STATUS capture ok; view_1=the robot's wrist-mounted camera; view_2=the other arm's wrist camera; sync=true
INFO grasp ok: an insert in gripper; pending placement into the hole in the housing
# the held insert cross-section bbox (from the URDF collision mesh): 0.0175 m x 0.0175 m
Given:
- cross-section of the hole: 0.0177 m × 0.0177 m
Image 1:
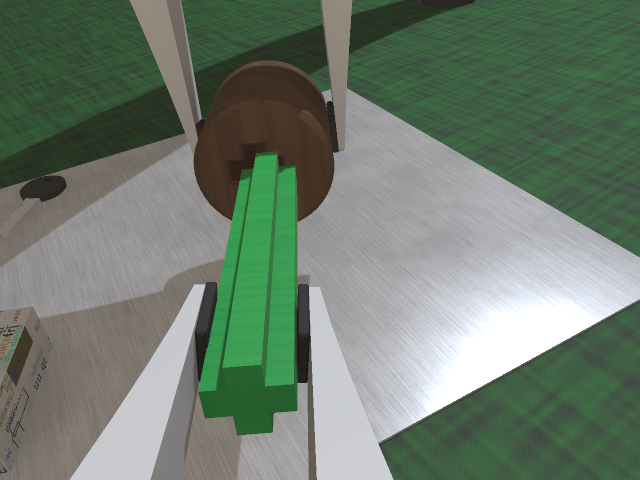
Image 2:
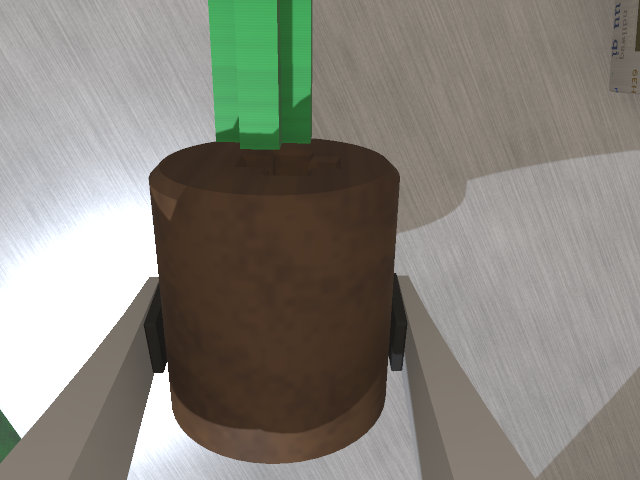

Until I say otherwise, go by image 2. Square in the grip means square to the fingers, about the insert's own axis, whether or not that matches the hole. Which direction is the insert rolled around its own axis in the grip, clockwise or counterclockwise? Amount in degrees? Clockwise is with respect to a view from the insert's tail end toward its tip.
counterclockwise, 7°

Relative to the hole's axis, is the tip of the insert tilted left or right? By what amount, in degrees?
0°

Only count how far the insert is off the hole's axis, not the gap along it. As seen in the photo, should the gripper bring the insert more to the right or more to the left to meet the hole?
It should bring it more to the right.

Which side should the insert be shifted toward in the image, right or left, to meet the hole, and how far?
Right, 5 mm

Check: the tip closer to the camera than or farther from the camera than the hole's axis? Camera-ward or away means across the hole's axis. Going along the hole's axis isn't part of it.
farther

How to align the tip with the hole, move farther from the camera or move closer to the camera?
closer
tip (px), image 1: [269, 176]
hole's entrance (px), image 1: [256, 170]
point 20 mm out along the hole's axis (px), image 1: [252, 197]
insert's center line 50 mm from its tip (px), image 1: [262, 257]
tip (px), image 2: [265, 138]
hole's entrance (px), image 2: [289, 161]
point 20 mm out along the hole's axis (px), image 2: [288, 52]
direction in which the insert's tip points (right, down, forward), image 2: [-0.01, 0.93, 0.38]
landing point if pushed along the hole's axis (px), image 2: [265, 160]
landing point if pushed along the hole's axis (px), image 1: [270, 171]
